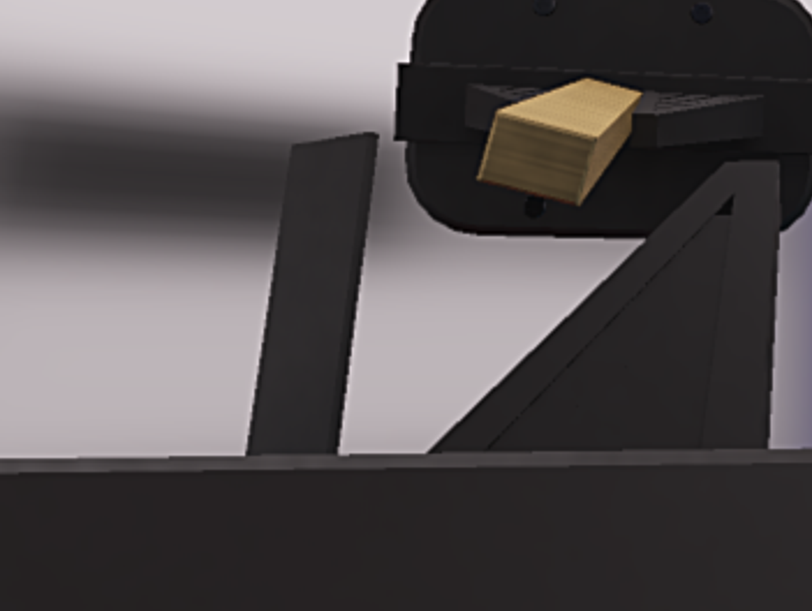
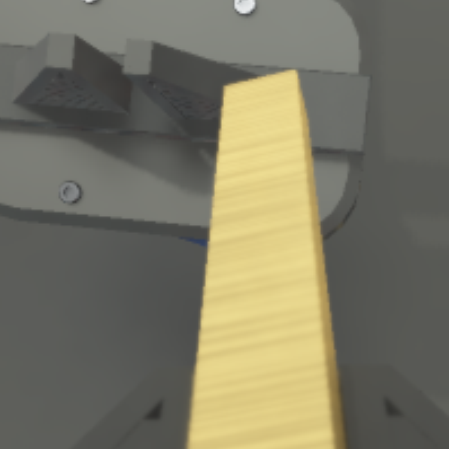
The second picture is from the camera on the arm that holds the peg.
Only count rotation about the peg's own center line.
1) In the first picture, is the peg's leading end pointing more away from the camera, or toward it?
Toward
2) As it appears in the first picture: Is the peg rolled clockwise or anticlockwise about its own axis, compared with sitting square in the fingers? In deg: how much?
13 deg clockwise
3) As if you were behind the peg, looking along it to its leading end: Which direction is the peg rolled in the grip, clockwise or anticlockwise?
Anticlockwise
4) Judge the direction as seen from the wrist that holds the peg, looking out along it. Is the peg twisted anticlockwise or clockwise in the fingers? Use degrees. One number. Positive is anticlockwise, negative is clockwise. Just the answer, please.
13
